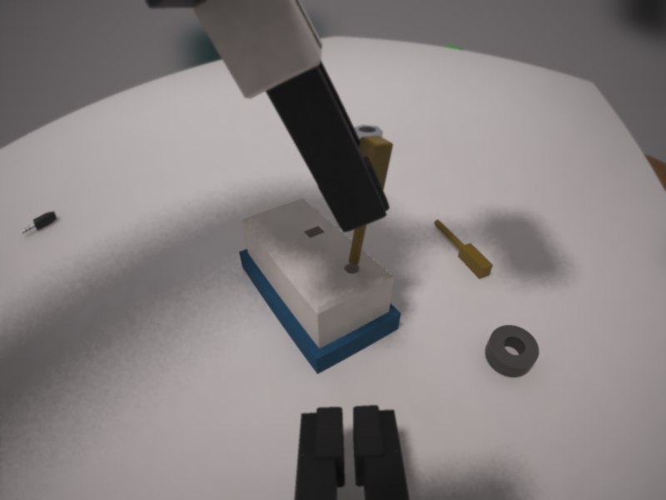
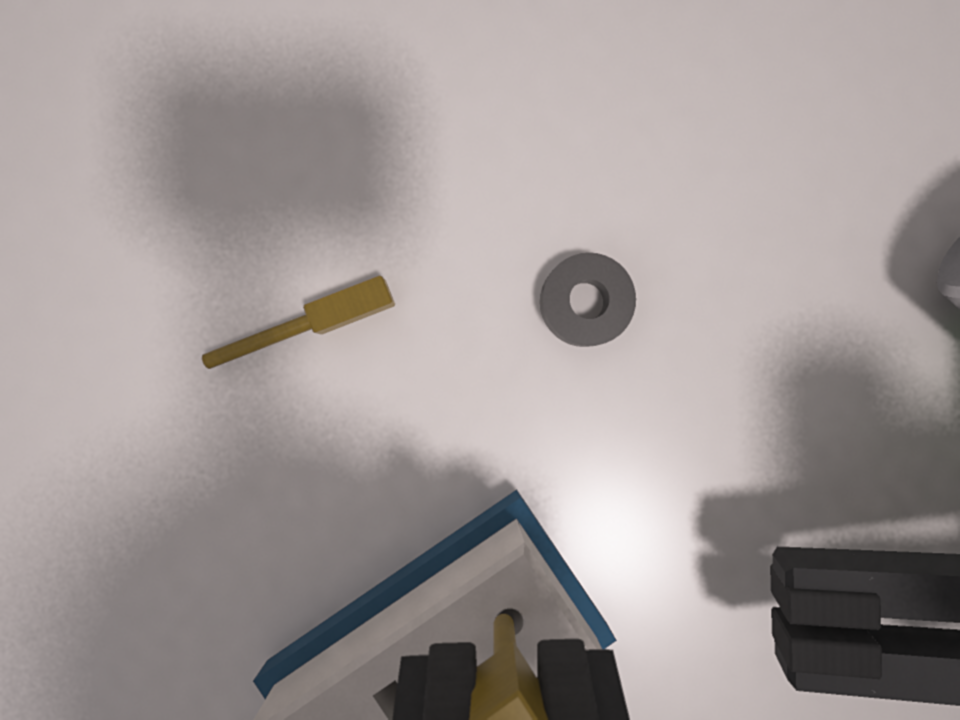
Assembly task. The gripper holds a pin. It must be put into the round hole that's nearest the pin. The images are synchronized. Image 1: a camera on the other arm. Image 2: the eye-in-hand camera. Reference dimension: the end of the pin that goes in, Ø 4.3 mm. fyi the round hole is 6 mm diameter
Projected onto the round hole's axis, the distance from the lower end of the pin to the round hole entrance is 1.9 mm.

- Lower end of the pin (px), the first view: (353, 262)
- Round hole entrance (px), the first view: (352, 268)
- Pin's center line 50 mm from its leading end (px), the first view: (376, 143)
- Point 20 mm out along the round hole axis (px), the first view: (353, 227)
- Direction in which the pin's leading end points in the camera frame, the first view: [-0.12, 0.80, 0.59]
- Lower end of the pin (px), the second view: (503, 624)
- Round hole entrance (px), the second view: (509, 623)
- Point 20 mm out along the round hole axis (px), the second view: (517, 668)
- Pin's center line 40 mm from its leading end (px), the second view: (508, 700)
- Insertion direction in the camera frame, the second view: [-0.02, 0.02, 1.00]
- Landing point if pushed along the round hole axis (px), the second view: (503, 620)
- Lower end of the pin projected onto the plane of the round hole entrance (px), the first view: (353, 265)
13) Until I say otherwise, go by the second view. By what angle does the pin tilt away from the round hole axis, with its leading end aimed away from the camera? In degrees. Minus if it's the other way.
+8
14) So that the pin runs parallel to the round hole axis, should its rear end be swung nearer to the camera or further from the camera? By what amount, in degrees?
Further, 8°
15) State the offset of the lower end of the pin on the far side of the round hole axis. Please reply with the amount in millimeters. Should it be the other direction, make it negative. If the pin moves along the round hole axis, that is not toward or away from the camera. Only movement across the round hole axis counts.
-1
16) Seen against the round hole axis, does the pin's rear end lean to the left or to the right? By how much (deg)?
Left, 1°
